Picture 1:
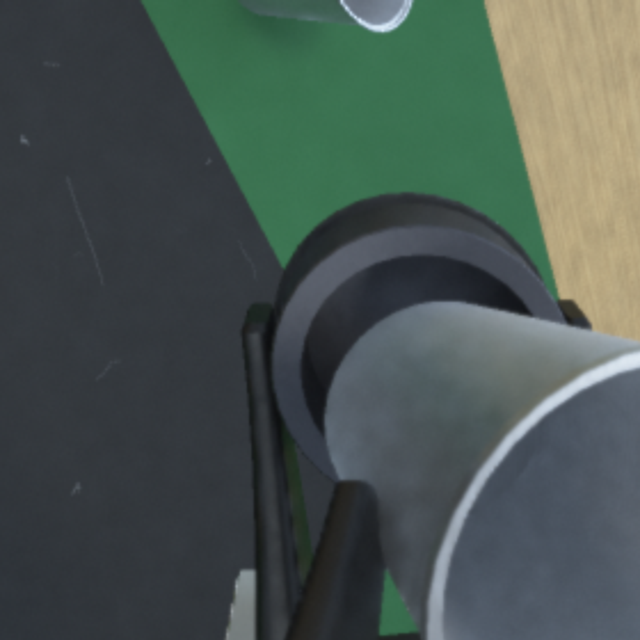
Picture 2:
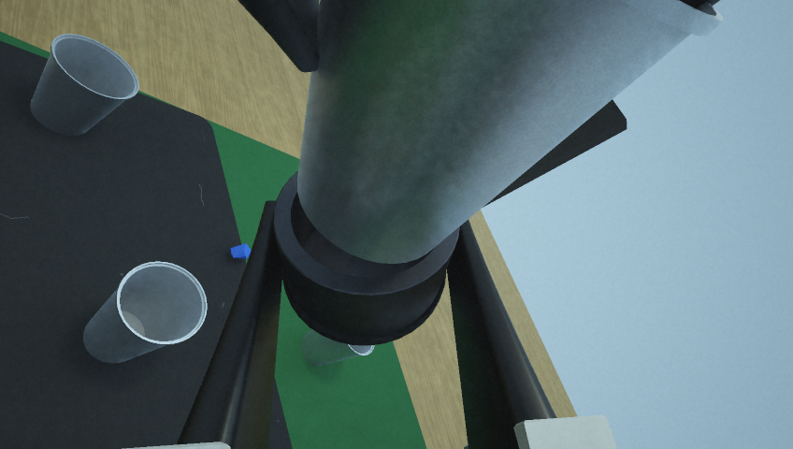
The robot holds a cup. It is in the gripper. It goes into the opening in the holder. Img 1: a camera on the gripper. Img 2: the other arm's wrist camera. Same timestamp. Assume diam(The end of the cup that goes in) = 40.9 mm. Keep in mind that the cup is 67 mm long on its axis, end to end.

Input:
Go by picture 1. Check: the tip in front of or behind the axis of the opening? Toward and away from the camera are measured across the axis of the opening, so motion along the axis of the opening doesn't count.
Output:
Behind
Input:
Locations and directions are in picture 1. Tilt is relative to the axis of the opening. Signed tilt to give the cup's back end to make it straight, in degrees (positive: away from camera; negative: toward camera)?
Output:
-3°
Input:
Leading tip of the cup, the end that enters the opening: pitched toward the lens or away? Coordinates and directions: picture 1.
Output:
Toward the lens
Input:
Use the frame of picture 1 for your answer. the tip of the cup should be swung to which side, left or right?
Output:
right
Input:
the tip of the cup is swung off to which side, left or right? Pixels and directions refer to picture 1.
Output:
left
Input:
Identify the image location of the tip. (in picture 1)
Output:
[443, 418]
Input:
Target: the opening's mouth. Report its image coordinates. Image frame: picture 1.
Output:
[430, 379]
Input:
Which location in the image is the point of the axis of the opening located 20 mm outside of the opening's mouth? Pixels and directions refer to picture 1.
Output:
[439, 414]
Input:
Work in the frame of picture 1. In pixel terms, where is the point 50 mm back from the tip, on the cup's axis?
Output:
[585, 526]
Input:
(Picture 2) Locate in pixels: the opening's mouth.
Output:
[368, 210]
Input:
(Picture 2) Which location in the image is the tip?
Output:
[375, 196]
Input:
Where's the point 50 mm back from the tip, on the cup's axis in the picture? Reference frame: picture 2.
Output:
[476, 13]
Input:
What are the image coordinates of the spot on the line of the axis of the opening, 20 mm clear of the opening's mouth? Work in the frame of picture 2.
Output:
[371, 160]
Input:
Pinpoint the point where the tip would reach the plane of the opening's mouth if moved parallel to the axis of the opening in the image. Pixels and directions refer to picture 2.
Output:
[373, 221]
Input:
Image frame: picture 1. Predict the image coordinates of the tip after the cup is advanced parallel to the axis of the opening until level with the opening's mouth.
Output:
[438, 399]
